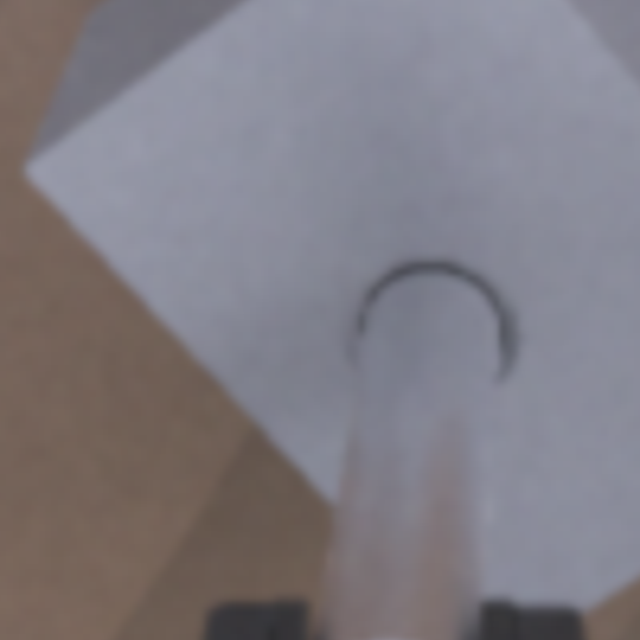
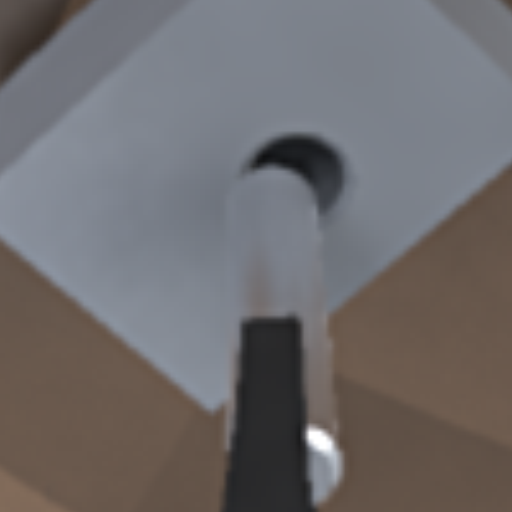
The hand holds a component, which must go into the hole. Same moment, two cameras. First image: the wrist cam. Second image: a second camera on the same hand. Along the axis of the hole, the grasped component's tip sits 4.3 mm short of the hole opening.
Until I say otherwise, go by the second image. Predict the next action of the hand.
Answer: Move the component 3.1 mm right. Then push it straight in.

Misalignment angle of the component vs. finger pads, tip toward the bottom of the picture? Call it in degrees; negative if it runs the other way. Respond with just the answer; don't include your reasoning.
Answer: -4

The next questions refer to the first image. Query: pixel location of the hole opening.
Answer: (431, 335)

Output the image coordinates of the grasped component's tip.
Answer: (432, 326)

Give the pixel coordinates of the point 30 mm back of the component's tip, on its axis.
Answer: (407, 549)

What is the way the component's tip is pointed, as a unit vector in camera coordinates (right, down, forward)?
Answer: [0.08, -0.36, 0.93]

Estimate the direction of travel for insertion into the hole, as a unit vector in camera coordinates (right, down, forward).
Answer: [0.07, -0.36, 0.93]

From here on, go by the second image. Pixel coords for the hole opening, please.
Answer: (297, 183)

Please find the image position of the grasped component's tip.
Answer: (271, 202)

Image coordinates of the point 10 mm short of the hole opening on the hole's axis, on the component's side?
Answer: (300, 227)

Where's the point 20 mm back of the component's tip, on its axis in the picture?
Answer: (276, 299)

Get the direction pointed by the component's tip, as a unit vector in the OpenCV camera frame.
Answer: [-0.02, -0.39, 0.92]

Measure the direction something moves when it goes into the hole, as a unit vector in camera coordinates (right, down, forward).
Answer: [-0.02, -0.38, 0.92]

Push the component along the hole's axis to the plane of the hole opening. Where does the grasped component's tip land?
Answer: (270, 184)

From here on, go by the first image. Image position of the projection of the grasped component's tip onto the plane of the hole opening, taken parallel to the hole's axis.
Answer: (434, 299)
